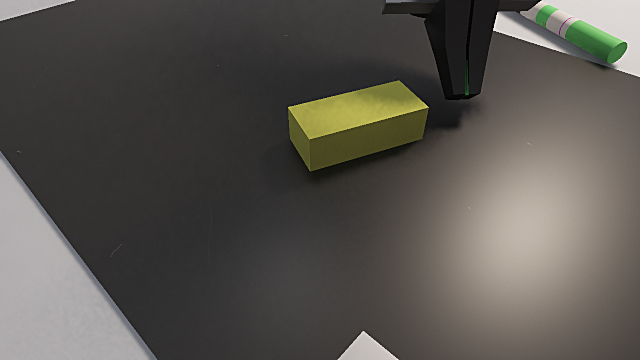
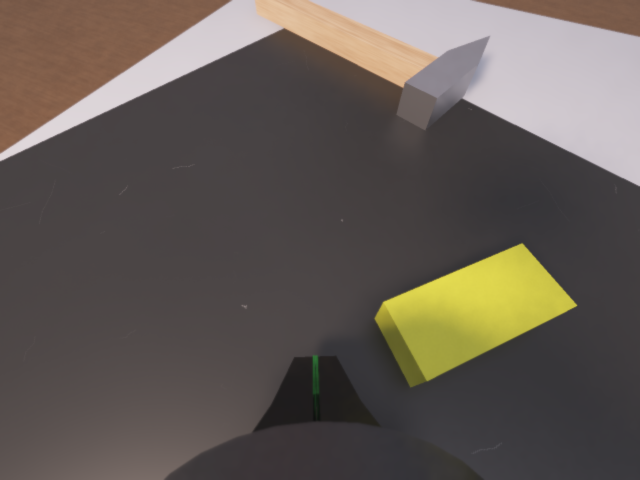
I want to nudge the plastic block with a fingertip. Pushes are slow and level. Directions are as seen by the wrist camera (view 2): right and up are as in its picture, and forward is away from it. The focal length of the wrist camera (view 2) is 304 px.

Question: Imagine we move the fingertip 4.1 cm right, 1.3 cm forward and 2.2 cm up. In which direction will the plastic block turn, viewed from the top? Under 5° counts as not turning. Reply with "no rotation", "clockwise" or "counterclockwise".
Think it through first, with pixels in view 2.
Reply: The push goes from (315, 373) to (412, 308).
In view 2, it goes mostly right.
The center of mass is at (468, 312).
The push's line passes above the center of mass.
Pushing right, above the center of mass, turns it clockwise.
Answer: clockwise
